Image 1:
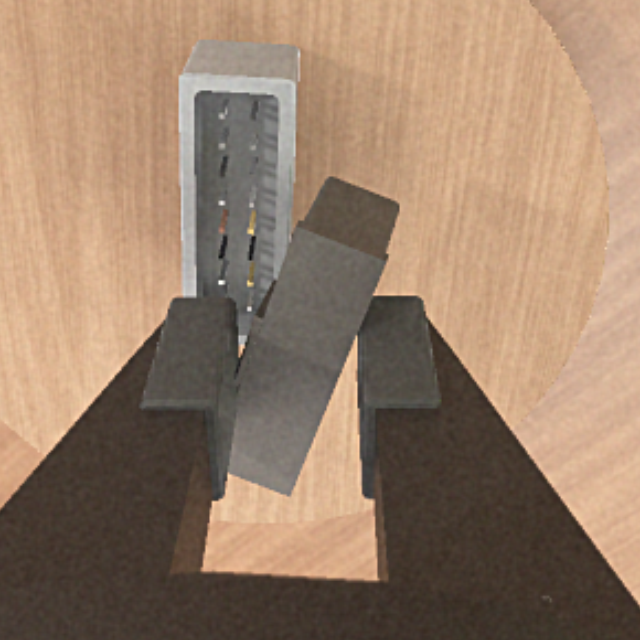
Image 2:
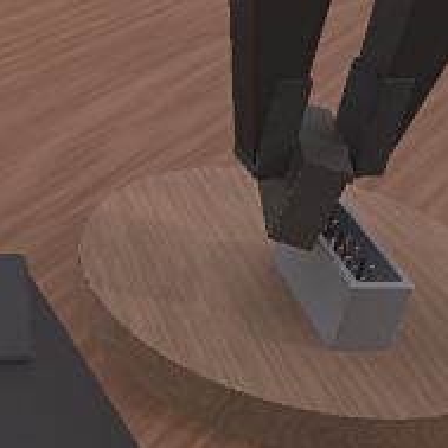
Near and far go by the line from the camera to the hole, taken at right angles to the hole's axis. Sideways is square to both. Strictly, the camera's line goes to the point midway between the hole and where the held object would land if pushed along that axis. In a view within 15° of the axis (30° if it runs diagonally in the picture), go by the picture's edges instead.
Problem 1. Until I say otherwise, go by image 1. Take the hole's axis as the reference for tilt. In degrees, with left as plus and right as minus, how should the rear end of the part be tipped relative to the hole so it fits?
-10°
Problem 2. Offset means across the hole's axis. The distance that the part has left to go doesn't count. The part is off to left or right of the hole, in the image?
Right
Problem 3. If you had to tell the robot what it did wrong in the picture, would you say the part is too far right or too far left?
I'd say it's too far right.
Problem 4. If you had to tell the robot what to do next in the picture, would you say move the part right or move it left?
I'd say move it left.
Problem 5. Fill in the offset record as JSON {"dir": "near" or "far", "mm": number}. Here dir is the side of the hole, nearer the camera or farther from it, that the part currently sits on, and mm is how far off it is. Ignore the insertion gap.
{"dir": "far", "mm": 9.8}
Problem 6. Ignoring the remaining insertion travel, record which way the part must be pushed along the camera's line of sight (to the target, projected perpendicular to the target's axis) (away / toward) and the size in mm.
Toward, 9.8 mm
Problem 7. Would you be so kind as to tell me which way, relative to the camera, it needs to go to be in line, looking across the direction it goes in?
Toward the camera
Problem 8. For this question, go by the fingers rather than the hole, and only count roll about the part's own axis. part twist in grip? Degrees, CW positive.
+19°
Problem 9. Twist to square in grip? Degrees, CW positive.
-19°
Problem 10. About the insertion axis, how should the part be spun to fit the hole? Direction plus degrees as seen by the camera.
CCW 15°
